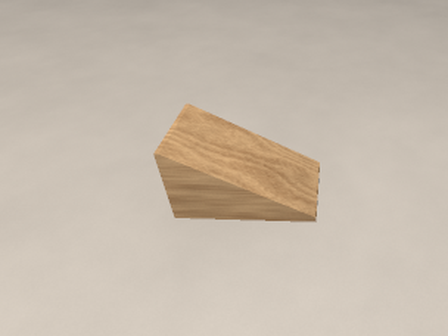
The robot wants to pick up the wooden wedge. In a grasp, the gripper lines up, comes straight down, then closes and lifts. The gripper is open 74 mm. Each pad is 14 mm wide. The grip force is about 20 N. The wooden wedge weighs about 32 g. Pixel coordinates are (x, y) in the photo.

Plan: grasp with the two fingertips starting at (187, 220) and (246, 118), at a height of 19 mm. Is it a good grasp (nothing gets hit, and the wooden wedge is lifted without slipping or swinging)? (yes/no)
yes
